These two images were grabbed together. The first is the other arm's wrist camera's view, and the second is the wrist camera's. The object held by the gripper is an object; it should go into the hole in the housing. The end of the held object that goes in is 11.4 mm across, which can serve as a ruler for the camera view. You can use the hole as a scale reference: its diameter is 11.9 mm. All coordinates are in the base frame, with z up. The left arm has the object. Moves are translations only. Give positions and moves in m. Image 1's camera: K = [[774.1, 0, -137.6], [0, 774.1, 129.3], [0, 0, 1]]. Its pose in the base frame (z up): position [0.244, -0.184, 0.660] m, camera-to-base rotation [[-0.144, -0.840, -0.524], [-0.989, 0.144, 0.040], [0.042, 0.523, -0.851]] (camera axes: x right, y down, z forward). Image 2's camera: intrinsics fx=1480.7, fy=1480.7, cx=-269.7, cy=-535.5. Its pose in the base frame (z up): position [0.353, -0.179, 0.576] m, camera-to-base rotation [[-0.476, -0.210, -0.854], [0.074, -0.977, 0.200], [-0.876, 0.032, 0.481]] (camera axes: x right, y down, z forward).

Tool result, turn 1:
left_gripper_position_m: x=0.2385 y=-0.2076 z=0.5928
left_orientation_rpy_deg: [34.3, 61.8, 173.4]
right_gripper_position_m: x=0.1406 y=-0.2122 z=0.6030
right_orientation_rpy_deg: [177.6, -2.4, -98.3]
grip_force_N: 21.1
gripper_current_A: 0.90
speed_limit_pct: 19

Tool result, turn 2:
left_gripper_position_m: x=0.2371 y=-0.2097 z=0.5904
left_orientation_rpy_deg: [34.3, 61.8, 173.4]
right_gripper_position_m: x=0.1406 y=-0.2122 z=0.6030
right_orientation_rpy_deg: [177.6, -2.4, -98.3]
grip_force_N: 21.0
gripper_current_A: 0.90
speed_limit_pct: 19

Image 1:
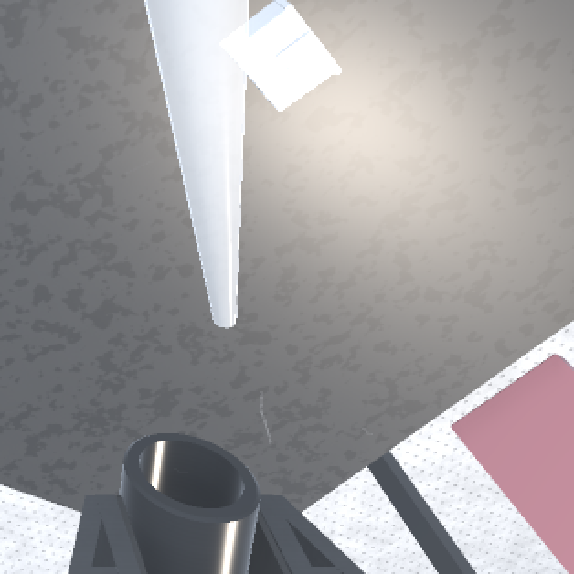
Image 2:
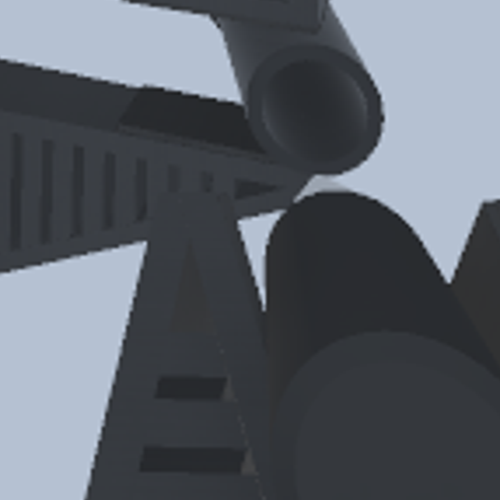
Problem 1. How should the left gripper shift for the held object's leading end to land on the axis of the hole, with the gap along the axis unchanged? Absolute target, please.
x=0.2364 y=-0.2095 z=0.5879
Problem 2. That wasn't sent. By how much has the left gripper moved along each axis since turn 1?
x=-0.0014 y=-0.0021 z=-0.0024
